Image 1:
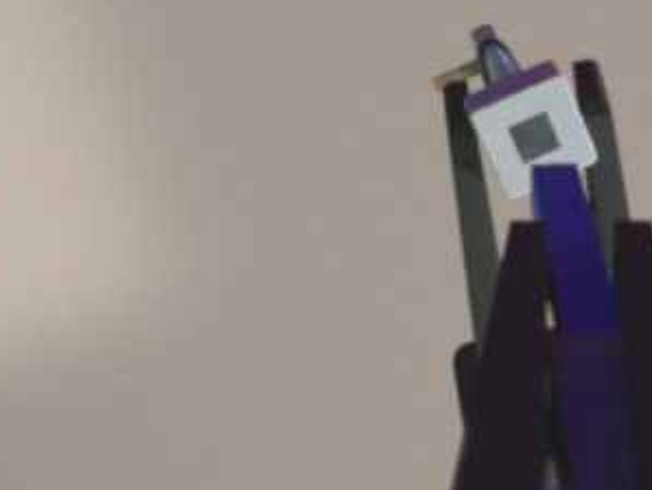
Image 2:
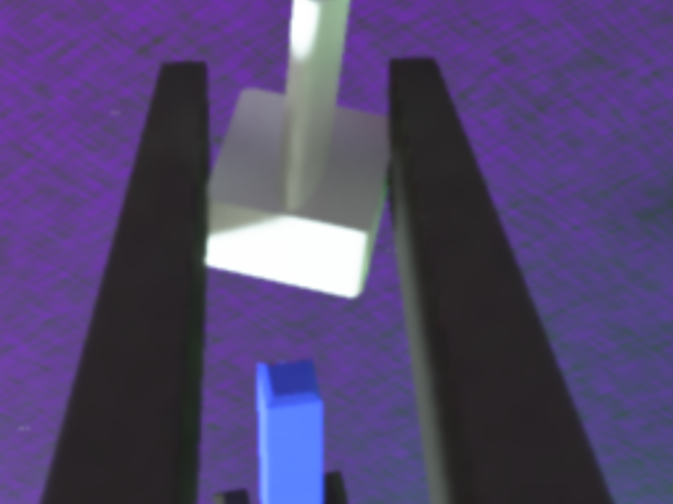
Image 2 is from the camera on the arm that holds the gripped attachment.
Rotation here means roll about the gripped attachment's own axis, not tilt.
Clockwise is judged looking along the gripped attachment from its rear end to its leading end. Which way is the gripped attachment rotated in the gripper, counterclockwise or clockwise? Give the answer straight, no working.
clockwise
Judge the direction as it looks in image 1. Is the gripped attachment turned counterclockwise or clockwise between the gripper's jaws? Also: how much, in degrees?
14° counterclockwise
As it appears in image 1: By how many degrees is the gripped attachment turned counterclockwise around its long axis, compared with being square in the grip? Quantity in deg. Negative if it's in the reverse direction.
14
